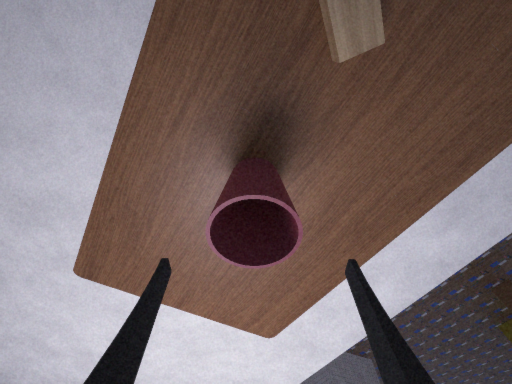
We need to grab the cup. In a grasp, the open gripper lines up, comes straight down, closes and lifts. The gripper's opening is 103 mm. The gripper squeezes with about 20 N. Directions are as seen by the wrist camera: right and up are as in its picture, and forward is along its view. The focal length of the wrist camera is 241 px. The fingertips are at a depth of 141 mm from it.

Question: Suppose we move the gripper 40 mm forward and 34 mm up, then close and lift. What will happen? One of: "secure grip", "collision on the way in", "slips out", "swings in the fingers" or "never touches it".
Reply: slips out

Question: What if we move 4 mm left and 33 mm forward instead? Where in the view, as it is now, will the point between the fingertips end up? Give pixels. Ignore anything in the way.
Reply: (252, 250)

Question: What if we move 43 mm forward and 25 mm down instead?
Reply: (257, 280)

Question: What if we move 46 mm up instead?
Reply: (258, 186)

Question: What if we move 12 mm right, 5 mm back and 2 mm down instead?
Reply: (279, 271)
